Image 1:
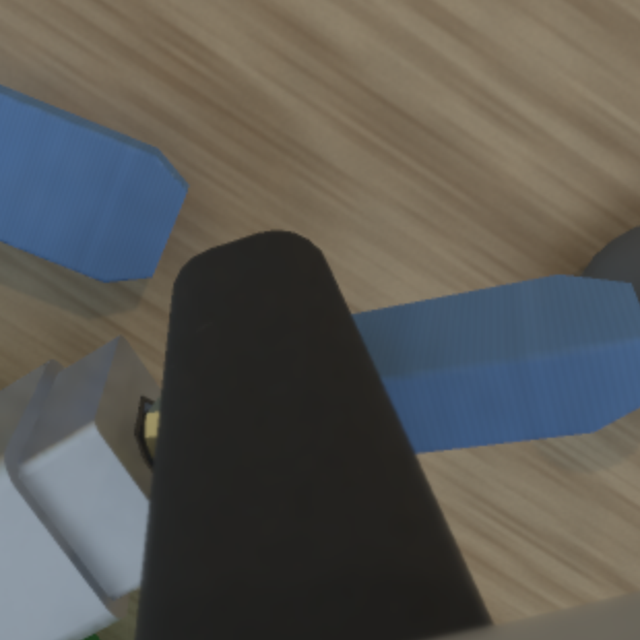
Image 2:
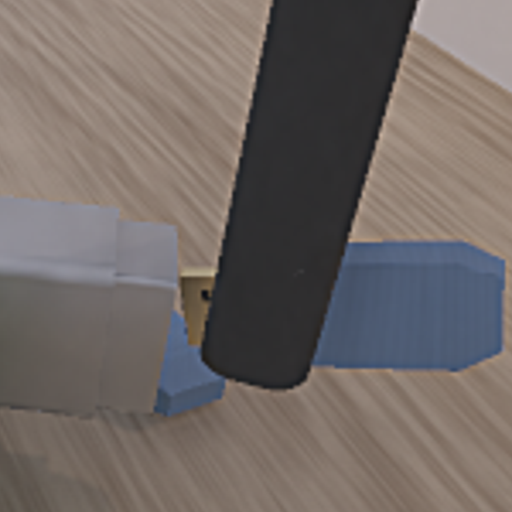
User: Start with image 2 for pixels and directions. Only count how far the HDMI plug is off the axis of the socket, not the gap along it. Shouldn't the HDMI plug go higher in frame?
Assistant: No
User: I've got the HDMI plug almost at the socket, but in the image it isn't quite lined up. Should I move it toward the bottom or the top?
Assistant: bottom
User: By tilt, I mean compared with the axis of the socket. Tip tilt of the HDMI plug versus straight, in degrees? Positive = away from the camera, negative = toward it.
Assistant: +21°
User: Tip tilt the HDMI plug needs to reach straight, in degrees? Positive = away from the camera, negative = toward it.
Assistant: -21°
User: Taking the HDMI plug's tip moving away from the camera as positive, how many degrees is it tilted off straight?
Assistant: 21°
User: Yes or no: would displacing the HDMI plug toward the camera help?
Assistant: Yes
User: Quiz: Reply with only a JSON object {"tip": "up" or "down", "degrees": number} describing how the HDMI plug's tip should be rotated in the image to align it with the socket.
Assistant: {"tip": "up", "degrees": 6}
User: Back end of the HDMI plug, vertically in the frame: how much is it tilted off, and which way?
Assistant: 6°, up
